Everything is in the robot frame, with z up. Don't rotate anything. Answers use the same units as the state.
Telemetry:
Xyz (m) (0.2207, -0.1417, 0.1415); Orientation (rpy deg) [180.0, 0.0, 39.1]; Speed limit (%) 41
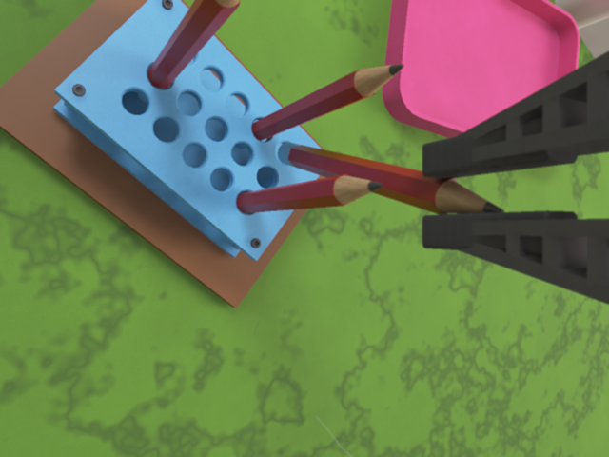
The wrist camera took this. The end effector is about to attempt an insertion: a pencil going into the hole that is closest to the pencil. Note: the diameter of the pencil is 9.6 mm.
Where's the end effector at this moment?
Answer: (0.2207, -0.1417, 0.1415)
